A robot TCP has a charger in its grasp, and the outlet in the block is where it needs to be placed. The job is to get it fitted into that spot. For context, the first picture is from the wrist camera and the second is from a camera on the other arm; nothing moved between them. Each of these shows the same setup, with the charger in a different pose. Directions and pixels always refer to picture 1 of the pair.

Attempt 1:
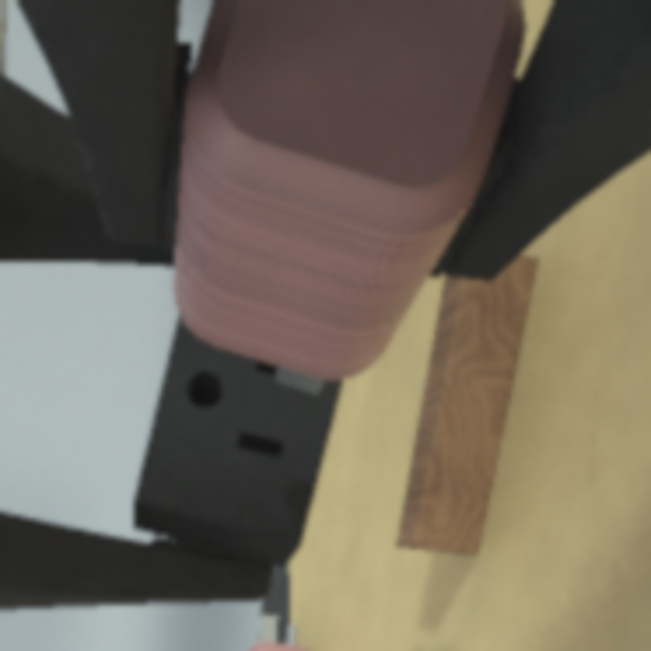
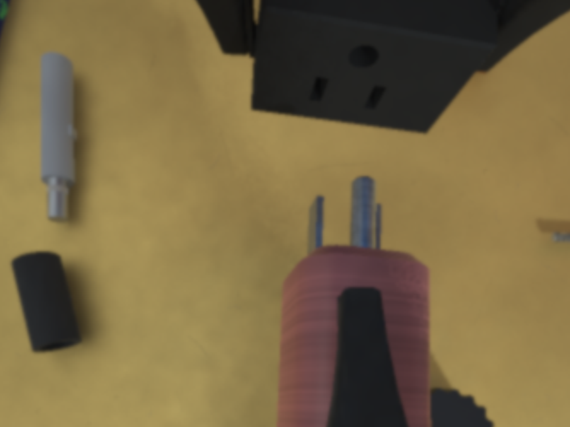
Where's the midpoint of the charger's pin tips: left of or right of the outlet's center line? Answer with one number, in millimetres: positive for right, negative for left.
2.3

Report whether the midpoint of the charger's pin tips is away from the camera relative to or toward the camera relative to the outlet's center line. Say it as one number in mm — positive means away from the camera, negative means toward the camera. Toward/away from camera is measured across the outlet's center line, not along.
1.1

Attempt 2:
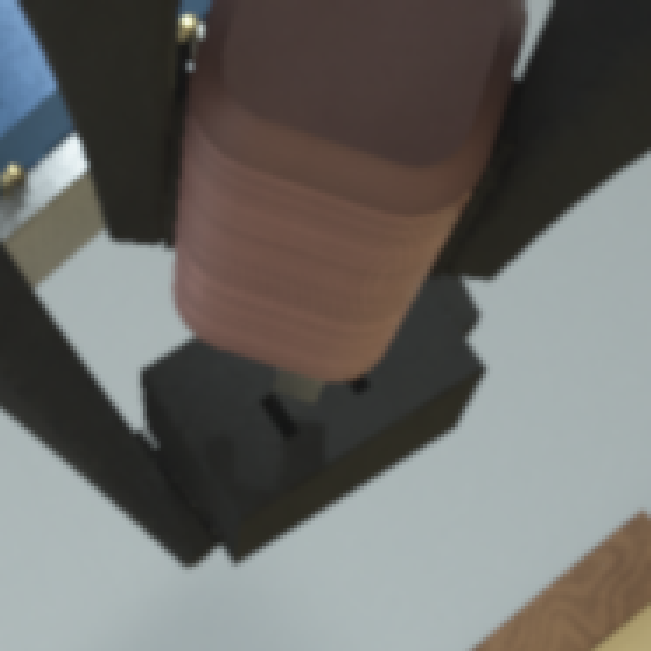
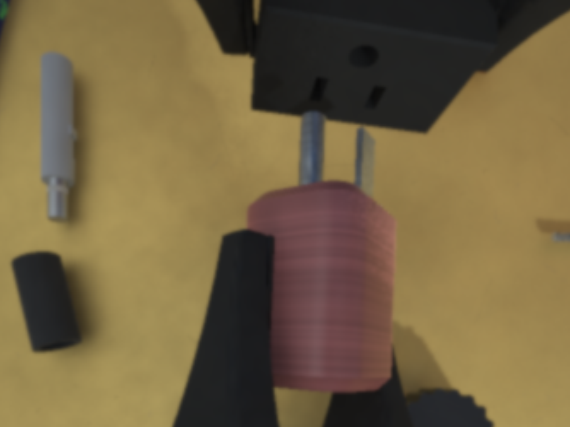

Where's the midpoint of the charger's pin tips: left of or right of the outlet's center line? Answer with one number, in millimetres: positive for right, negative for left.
-4.1

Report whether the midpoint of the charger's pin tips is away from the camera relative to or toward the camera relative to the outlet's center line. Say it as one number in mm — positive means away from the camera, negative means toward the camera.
-3.6
